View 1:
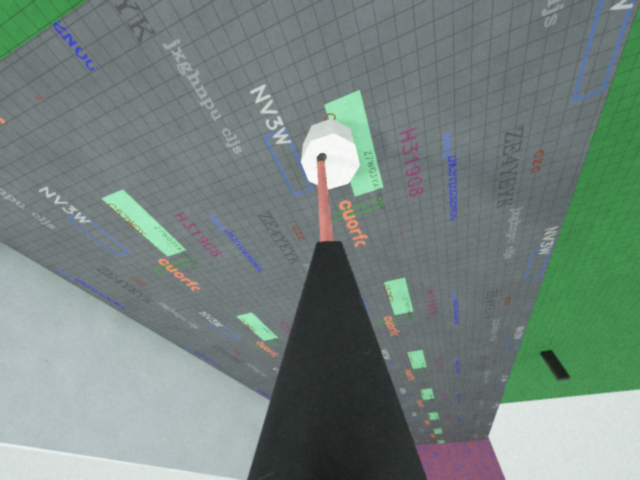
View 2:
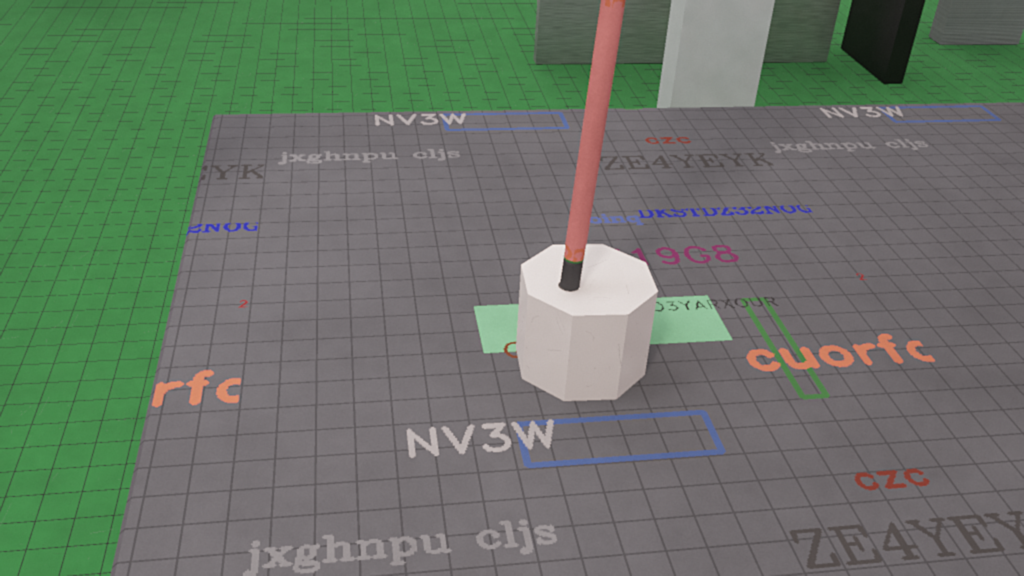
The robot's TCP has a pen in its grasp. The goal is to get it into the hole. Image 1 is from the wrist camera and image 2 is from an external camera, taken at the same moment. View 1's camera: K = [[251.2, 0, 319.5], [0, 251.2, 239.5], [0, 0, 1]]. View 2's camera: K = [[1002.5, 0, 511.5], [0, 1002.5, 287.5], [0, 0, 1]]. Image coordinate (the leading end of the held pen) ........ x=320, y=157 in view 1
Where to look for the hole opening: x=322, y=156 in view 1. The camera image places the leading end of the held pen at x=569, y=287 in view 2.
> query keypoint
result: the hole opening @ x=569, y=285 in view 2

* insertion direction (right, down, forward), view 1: [-0.01, -0.67, 0.74]
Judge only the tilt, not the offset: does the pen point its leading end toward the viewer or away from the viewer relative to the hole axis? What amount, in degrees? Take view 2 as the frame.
1° toward
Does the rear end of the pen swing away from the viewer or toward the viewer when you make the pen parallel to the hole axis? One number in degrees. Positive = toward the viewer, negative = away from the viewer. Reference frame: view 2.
1
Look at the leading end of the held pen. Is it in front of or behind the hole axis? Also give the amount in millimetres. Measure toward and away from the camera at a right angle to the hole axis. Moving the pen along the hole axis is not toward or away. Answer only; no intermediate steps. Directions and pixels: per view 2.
2.0 mm in front
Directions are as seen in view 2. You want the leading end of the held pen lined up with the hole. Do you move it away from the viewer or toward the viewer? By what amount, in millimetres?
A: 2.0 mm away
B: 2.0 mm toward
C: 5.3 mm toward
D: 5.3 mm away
A
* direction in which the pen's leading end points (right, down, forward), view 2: [-0.10, 0.84, 0.53]
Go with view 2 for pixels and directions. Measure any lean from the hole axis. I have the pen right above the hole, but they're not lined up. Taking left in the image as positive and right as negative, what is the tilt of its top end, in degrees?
-3°
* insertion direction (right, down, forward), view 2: [-0.05, 0.84, 0.55]
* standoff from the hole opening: 0.3 mm
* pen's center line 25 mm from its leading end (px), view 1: x=321, y=171
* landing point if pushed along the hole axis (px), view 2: x=569, y=288
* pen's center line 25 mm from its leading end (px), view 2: x=577, y=231
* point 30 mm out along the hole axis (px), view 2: x=575, y=218
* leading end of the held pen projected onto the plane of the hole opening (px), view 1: x=320, y=157
